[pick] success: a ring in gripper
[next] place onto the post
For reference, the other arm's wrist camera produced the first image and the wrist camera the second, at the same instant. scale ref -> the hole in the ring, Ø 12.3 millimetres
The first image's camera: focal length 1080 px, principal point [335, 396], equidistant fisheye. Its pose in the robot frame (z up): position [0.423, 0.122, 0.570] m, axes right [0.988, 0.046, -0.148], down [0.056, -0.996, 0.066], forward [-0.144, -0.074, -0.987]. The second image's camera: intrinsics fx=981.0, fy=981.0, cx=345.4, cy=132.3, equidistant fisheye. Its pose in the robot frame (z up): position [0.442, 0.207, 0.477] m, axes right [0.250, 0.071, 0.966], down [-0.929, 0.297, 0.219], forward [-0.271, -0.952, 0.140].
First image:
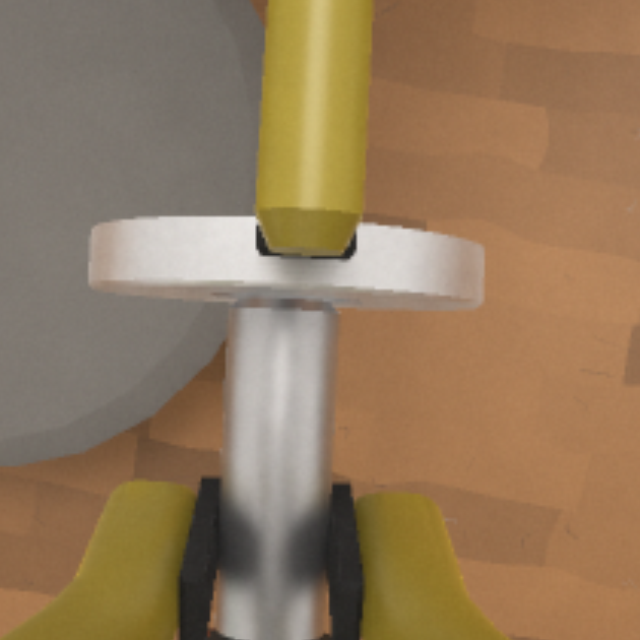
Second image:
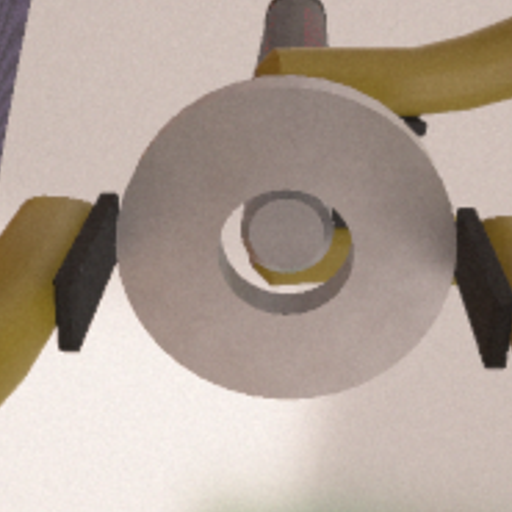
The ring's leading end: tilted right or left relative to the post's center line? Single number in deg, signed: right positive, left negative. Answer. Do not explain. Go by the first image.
0
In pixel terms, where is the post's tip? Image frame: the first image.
[284, 300]
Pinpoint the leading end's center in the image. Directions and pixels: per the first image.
[285, 298]
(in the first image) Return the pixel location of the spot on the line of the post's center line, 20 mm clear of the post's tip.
[298, 53]
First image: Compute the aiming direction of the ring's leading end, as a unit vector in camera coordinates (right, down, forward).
[-0.05, 1.00, 0.04]
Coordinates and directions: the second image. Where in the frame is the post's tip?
[286, 234]
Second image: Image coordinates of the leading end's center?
[286, 234]
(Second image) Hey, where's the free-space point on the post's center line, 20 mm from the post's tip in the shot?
[282, 336]
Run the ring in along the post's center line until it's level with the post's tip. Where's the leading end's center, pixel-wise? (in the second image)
[286, 234]
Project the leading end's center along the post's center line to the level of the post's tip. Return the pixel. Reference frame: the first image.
[284, 300]
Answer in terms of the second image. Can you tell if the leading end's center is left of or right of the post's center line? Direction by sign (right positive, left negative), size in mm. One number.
0.0
